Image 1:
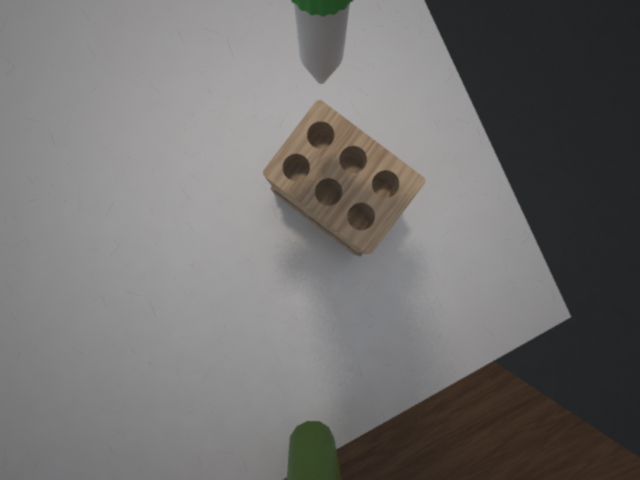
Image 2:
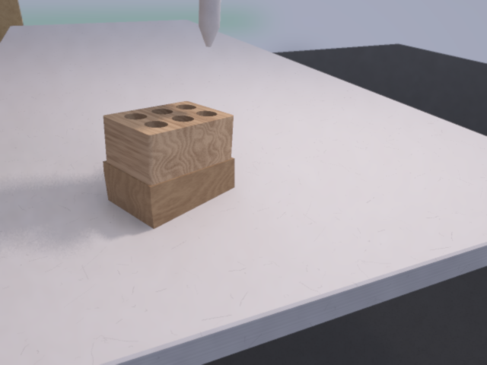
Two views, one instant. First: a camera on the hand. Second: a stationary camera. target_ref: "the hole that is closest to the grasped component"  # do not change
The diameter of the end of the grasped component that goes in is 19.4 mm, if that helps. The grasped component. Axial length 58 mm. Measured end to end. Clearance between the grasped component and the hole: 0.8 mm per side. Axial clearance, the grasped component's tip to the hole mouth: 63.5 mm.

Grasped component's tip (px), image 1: [321, 79]
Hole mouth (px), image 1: [320, 135]
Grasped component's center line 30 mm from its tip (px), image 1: [321, 27]
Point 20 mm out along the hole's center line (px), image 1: [320, 121]
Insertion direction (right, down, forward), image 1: [0.00, 0.01, 1.00]
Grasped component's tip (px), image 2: [208, 46]
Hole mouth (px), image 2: [206, 113]
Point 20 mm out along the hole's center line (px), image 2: [207, 93]
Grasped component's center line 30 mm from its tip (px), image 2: [209, 11]
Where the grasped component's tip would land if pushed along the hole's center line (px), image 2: [206, 113]
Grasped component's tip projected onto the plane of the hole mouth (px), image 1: [320, 135]
